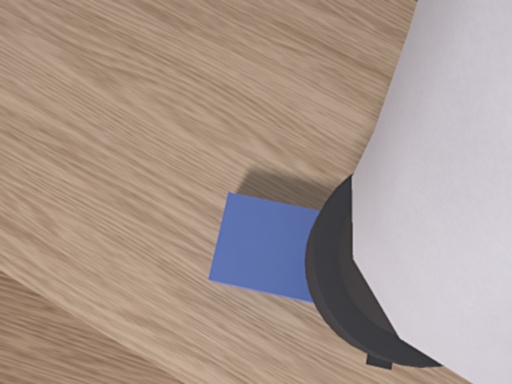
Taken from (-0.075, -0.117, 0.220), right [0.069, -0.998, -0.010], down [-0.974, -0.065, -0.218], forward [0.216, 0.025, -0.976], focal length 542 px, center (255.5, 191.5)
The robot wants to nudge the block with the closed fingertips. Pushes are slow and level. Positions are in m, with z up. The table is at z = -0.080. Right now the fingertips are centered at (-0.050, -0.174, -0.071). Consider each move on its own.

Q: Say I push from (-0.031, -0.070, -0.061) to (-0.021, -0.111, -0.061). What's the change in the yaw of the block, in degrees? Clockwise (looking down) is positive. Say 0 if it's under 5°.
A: 19

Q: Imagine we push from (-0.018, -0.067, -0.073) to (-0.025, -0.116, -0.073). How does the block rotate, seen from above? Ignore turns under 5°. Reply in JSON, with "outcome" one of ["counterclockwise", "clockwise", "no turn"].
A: {"outcome": "clockwise"}

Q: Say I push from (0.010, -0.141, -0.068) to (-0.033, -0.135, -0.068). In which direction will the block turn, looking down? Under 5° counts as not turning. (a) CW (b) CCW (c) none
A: a

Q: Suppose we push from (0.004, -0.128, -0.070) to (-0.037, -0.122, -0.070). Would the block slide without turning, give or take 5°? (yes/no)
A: yes

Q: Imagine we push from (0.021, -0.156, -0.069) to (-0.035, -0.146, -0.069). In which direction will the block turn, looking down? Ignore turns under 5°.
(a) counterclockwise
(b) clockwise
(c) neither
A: b
